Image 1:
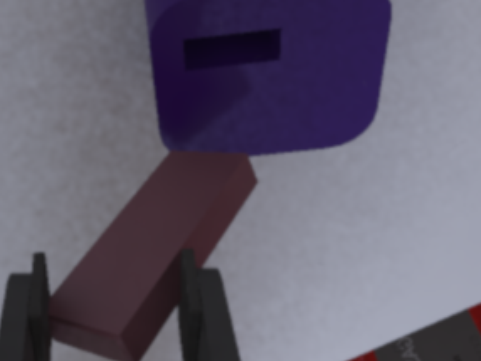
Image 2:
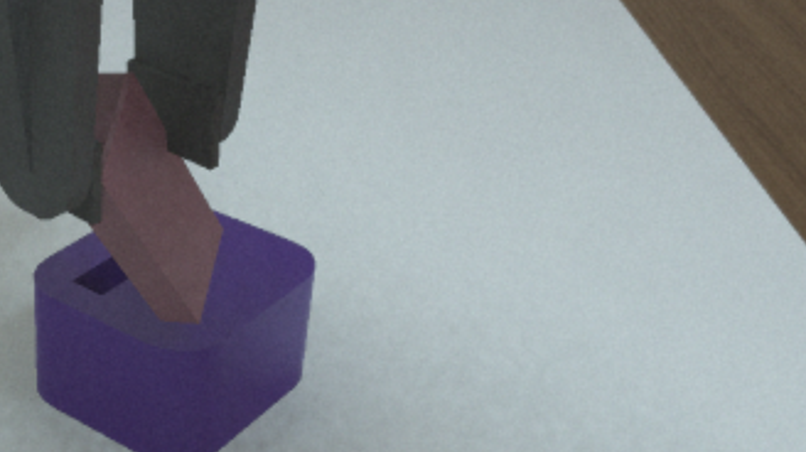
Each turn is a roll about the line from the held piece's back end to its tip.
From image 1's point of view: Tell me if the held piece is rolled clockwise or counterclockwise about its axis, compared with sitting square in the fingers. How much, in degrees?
27° counterclockwise
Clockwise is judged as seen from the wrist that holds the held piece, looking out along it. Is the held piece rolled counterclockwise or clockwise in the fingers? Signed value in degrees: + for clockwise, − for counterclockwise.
-27
